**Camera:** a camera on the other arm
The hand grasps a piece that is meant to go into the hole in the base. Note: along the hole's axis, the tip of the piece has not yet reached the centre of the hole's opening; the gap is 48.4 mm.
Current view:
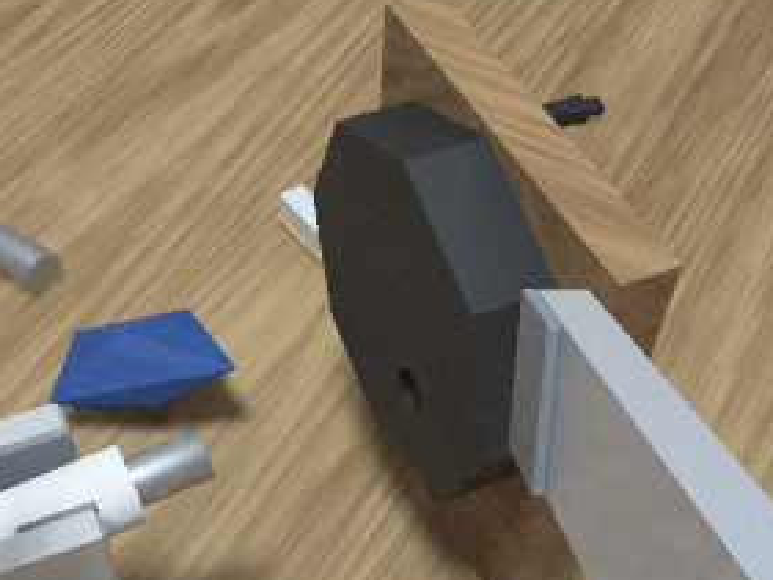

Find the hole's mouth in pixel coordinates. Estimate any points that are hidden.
x=409, y=392

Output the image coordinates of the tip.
x=204, y=452

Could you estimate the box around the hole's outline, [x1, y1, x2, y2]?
[398, 368, 421, 417]

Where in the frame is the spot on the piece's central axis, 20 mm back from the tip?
x=111, y=491

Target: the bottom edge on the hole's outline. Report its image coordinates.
x=418, y=417

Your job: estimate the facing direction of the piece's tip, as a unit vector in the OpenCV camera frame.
[0.91, -0.37, 0.19]

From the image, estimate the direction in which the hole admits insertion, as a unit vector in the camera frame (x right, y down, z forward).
[0.93, -0.30, 0.22]

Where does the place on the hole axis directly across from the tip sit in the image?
x=200, y=463

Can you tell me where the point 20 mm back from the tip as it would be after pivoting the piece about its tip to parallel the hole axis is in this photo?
x=108, y=484

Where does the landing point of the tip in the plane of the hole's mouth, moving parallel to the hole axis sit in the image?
x=420, y=379

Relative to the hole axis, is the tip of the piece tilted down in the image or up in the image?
up

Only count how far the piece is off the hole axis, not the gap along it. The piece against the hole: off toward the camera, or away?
toward the camera
